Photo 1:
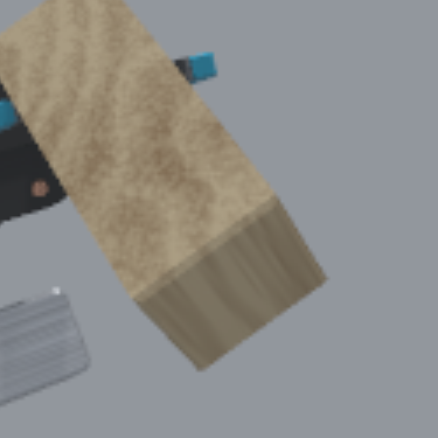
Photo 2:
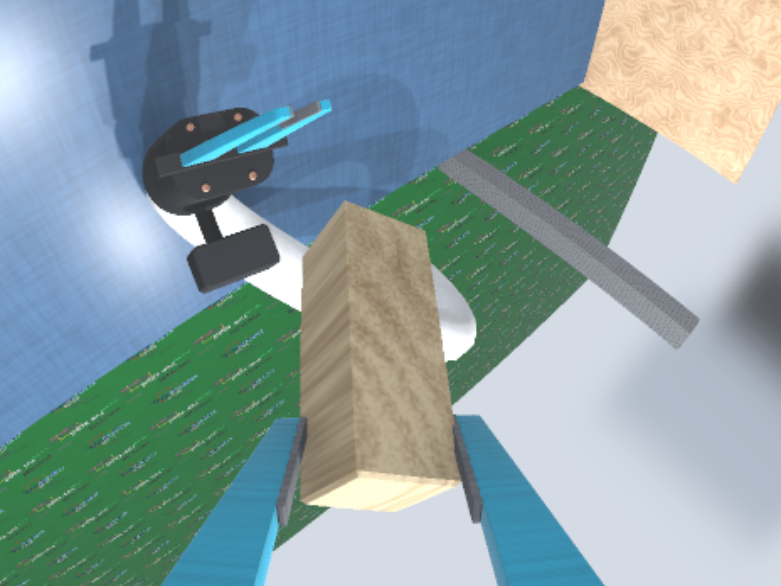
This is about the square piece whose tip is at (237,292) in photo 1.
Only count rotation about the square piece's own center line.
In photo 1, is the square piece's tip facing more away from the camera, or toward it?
toward

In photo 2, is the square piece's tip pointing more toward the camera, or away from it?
away

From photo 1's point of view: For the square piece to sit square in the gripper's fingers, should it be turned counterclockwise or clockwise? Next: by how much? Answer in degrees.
32 deg clockwise
